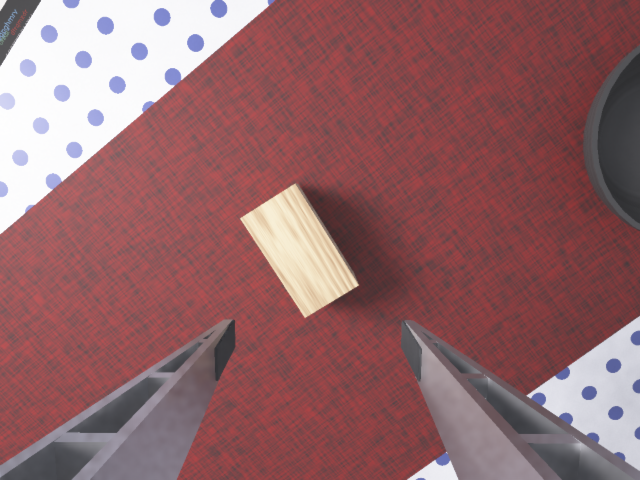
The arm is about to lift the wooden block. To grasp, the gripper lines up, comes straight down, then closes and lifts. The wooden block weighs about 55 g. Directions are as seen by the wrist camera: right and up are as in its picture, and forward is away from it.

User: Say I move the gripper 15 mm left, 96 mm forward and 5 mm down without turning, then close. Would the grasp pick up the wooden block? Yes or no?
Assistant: No
